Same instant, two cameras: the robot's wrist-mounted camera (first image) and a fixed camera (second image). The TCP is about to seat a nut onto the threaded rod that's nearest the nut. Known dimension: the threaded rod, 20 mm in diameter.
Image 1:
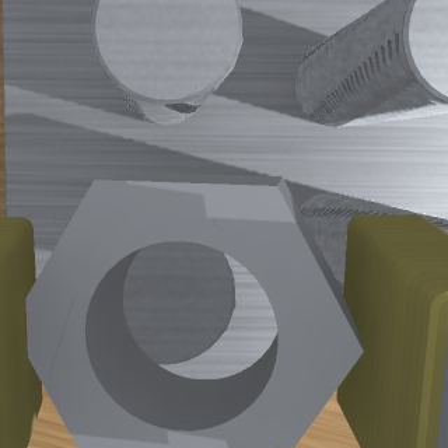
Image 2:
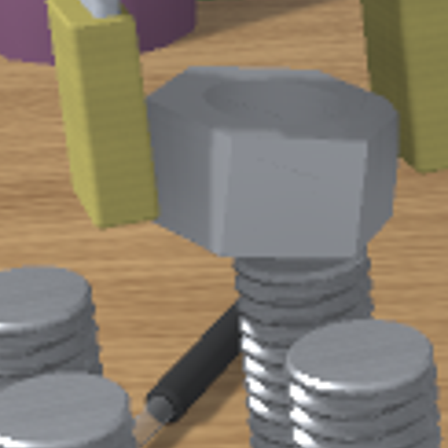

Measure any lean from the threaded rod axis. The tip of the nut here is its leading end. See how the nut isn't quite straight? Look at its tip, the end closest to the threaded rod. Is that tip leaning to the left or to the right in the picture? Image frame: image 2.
Left
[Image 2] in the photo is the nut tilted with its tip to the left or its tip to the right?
left
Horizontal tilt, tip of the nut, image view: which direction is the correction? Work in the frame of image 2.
Right
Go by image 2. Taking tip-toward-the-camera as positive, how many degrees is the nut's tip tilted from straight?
3.2 degrees
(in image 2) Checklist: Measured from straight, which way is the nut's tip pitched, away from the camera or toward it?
The tip is pitched 3.2° toward the camera.
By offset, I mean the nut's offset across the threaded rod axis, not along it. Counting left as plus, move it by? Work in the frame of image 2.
-4.6 mm
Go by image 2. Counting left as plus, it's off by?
4.6 mm
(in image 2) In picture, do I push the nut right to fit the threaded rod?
Yes
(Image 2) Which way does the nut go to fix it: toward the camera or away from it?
Away from the camera, 1.2 mm.
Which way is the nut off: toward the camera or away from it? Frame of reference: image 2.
Toward the camera, 1.2 mm.
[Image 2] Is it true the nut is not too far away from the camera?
Yes
